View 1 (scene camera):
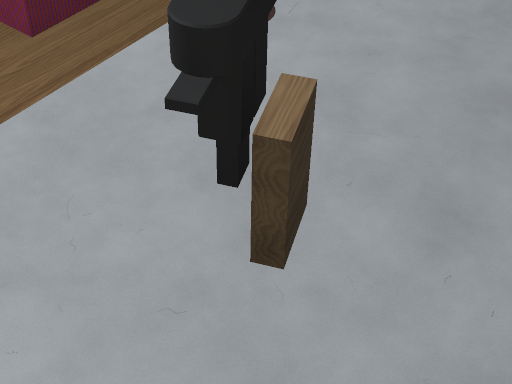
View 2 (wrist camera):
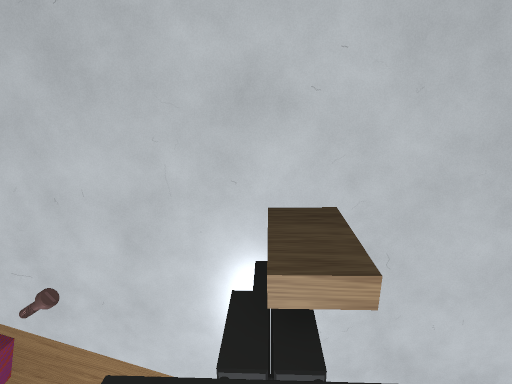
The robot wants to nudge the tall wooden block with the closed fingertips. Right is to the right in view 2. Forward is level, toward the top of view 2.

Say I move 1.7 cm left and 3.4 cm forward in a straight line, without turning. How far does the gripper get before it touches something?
About 1.5 cm
